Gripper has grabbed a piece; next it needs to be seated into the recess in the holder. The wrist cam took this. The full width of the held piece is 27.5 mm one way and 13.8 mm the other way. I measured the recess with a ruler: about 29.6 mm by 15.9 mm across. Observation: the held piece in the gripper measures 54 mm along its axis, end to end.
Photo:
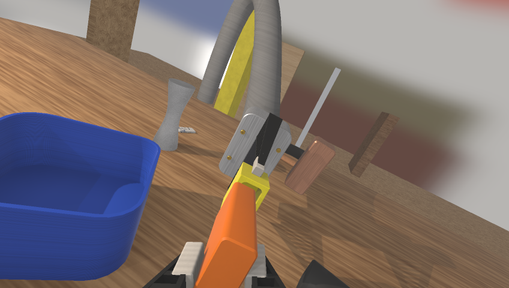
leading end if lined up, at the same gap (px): [241, 219]
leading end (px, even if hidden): [235, 205]
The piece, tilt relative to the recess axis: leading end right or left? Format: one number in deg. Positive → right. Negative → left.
0
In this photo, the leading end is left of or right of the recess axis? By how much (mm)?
left, 5 mm
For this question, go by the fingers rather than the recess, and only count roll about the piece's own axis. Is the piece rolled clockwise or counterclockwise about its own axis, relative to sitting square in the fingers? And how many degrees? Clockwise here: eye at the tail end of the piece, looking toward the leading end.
clockwise, 26 degrees
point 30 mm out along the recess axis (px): [240, 230]
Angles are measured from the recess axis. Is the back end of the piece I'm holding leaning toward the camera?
Yes.
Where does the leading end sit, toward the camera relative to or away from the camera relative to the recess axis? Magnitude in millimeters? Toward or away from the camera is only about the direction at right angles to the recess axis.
toward, 9 mm
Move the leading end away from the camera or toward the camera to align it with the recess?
away
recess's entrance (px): [243, 203]
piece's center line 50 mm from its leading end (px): [224, 269]
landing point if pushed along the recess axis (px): [238, 190]
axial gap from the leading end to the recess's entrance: 20 mm
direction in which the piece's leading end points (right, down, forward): [-0.01, -0.16, 0.99]
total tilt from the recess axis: 4 degrees
